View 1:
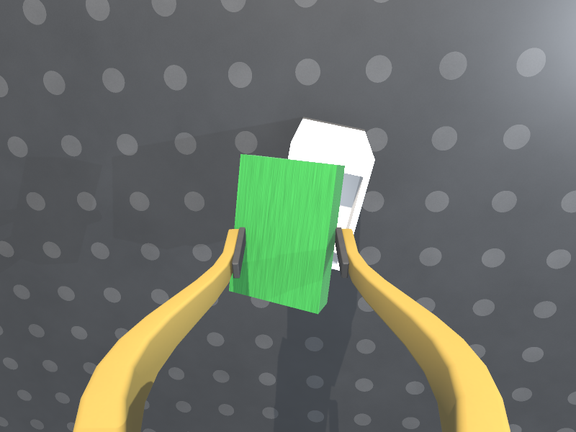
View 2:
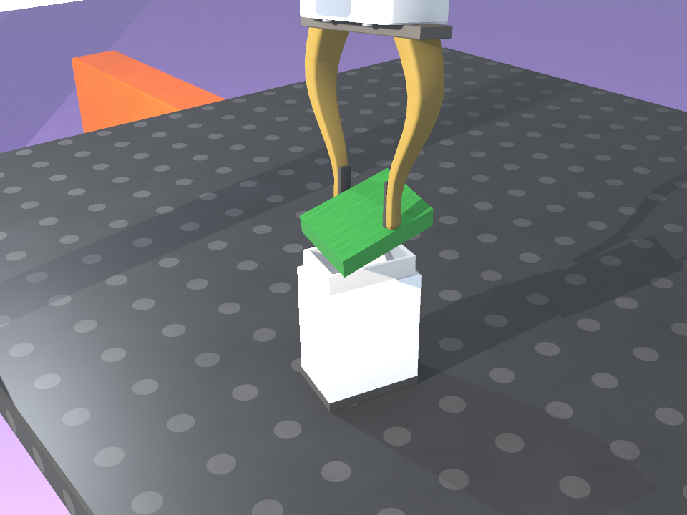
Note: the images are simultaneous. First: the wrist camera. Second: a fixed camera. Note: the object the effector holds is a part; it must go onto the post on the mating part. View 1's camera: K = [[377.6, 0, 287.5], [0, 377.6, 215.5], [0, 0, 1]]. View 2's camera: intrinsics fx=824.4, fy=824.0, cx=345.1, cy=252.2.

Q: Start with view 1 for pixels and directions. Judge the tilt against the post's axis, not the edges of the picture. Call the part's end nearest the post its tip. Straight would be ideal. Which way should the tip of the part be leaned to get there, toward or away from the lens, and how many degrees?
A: Toward the lens, 13.5°
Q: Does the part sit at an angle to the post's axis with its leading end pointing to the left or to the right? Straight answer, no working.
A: Right
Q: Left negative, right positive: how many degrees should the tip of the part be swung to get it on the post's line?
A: -16.9°
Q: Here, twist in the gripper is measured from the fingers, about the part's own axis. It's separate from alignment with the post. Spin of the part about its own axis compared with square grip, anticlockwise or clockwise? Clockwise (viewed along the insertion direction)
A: Clockwise
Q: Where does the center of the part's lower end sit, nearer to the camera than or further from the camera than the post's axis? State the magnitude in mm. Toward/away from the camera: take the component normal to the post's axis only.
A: Nearer, 1.0 mm
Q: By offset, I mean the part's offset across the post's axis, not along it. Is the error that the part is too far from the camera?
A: No
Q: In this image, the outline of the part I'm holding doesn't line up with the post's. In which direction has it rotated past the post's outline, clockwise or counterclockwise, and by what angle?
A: Counterclockwise, 7.8°.
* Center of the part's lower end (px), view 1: [290, 228]
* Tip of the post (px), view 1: [318, 216]
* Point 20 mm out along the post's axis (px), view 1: [316, 234]
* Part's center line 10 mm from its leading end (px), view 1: [282, 231]
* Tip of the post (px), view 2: [358, 252]
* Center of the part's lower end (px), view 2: [367, 229]
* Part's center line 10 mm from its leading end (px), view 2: [366, 217]
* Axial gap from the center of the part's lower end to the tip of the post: 20.9 mm
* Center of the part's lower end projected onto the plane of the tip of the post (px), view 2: [367, 261]
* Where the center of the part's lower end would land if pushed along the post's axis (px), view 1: [295, 210]
